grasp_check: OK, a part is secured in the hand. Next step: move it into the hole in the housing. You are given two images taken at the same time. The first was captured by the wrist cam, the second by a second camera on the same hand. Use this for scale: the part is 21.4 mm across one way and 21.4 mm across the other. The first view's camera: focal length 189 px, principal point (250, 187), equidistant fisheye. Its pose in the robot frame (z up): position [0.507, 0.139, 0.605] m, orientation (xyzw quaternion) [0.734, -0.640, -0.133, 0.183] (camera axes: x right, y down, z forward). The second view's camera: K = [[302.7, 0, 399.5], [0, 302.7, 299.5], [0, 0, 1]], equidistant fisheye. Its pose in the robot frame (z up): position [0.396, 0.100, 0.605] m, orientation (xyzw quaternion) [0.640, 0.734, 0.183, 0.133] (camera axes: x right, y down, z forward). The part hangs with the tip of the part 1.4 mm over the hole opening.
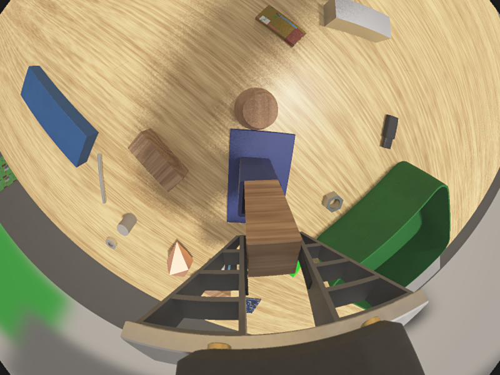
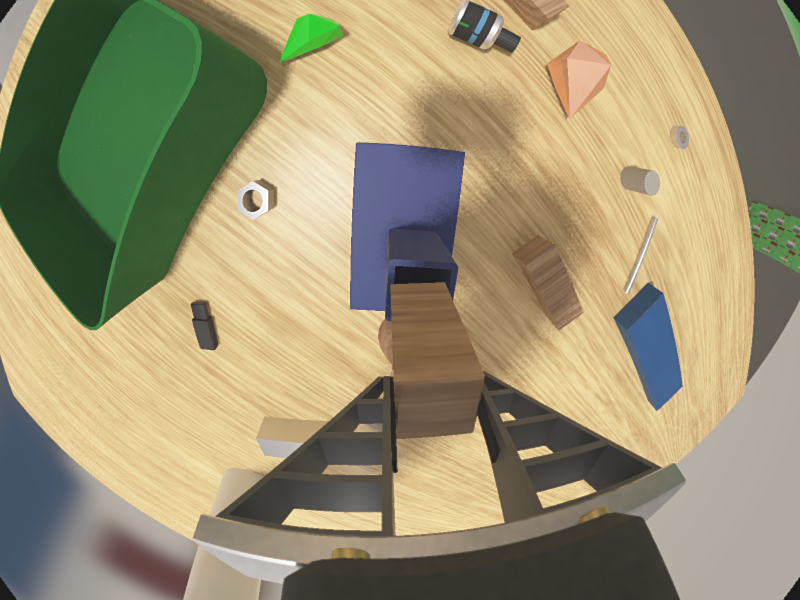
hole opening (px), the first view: (258, 200)
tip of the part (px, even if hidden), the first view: (261, 194)
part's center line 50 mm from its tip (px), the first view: (271, 248)
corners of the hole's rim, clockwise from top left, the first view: (243, 185), (277, 186), (272, 215), (241, 213)
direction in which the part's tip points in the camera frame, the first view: [-0.04, -0.44, 0.90]
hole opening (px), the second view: (420, 293)
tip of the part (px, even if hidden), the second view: (417, 307)
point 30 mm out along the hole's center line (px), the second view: (430, 333)
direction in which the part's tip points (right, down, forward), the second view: [-0.04, -0.44, 0.90]
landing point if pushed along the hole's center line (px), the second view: (417, 305)
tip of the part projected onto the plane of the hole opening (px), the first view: (261, 193)
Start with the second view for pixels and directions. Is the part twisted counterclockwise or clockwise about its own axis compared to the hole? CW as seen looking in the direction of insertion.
counterclockwise
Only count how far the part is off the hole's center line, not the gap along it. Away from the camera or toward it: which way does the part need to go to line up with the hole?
toward
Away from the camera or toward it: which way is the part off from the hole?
away
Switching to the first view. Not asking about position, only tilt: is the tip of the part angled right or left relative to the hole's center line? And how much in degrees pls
0 deg
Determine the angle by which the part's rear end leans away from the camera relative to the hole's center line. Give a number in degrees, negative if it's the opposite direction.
0
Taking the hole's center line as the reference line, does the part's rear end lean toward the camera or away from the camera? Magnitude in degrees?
0 deg
